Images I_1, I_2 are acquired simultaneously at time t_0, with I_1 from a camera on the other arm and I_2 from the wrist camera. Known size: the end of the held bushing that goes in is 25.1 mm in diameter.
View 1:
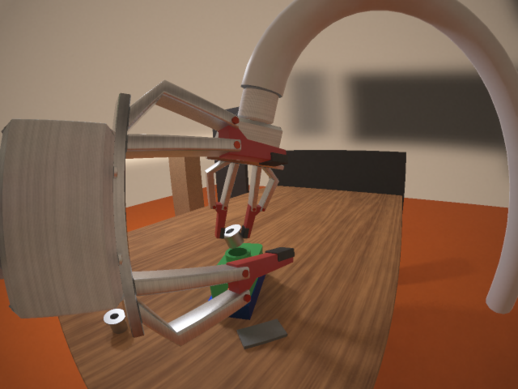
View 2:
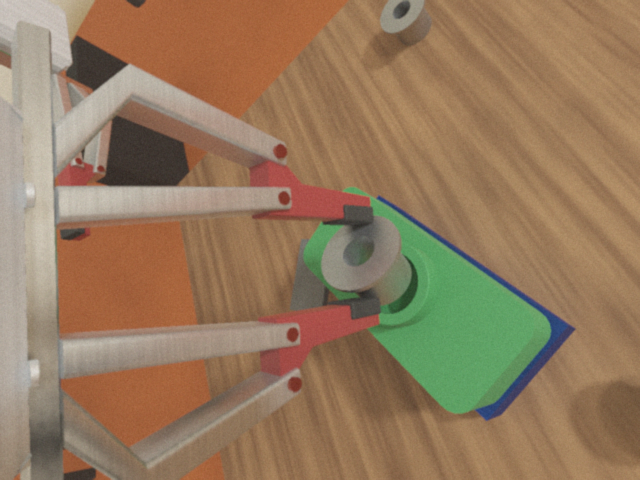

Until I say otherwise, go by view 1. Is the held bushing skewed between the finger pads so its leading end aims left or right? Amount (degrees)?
right, 32.6 deg

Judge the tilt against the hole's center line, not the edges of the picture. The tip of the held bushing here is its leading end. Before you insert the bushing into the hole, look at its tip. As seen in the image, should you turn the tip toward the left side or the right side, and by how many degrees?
The left side, 19.8 degrees

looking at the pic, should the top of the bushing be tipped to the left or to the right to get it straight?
right

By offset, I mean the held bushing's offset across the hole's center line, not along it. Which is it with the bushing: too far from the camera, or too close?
Too far from the camera, 4 mm.

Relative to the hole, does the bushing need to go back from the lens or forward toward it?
Forward toward the lens, 4 mm.

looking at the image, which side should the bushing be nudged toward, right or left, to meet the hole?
right

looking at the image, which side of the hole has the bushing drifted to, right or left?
left

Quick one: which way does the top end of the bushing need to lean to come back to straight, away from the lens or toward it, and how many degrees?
Away from the lens, 5.0°

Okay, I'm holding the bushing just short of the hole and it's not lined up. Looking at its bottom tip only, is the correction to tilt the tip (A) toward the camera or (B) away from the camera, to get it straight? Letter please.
A
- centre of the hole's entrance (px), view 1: (237, 251)
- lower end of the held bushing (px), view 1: (236, 243)
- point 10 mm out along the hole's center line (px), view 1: (237, 245)
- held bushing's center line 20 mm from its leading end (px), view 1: (230, 232)
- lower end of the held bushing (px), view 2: (383, 278)
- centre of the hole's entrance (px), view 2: (388, 282)
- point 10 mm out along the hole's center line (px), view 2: (377, 279)
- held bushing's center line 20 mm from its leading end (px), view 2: (361, 254)
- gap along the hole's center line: 12 mm
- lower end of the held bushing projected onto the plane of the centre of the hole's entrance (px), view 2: (396, 282)
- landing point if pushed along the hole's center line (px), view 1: (237, 250)

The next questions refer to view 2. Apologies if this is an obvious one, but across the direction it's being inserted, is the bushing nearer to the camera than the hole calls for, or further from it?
nearer
